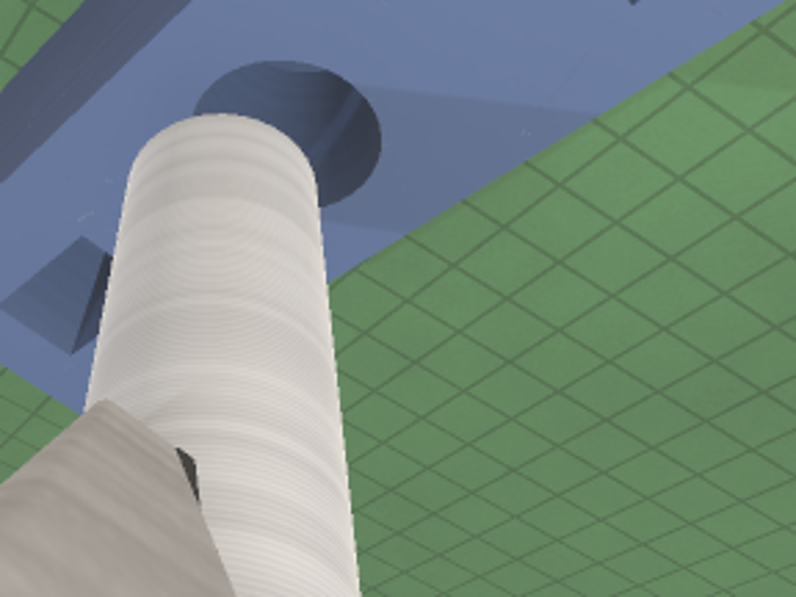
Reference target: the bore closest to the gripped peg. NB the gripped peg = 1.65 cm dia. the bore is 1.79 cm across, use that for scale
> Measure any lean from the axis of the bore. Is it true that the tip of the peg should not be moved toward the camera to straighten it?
No

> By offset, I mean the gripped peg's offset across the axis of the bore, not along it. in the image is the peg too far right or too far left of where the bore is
too far left

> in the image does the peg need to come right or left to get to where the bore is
right

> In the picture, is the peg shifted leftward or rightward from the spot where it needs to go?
It's shifted leftward.

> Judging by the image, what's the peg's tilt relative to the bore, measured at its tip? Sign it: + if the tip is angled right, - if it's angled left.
-6°
